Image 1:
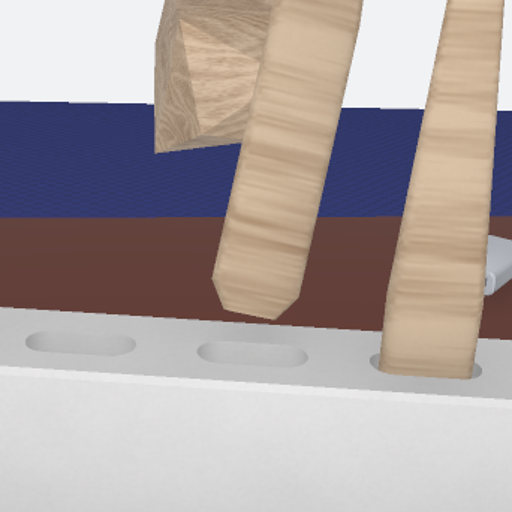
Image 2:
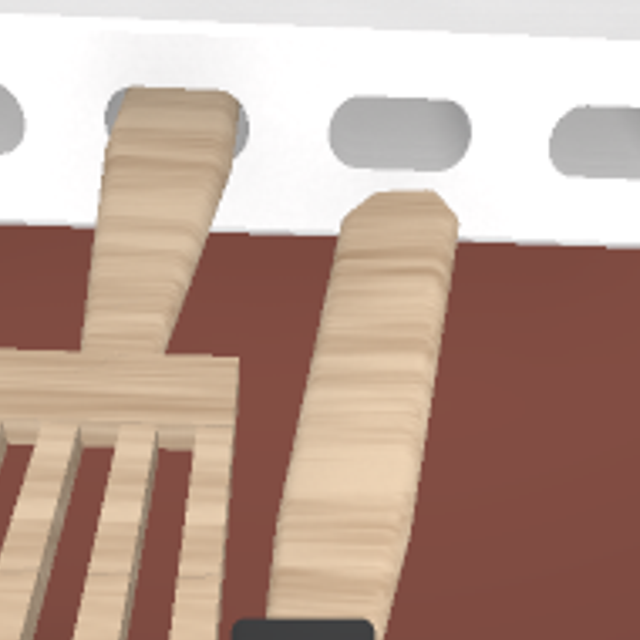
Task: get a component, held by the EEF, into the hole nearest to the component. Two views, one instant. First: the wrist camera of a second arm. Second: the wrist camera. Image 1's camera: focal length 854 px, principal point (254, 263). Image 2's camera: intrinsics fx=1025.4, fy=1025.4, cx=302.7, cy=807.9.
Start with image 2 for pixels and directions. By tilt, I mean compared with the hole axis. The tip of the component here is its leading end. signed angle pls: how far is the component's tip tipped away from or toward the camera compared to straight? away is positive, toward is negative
-16.5°

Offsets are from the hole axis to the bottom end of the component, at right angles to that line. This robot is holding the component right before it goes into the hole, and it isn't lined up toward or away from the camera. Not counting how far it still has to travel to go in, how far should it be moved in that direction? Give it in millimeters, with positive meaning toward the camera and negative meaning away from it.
+5.5 mm

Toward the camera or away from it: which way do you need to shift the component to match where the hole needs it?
Toward

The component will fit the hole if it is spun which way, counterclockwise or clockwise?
clockwise

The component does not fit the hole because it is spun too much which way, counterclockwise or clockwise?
counterclockwise

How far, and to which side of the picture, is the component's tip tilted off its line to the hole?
14.4° to the right

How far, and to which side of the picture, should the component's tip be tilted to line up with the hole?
14.4° to the left
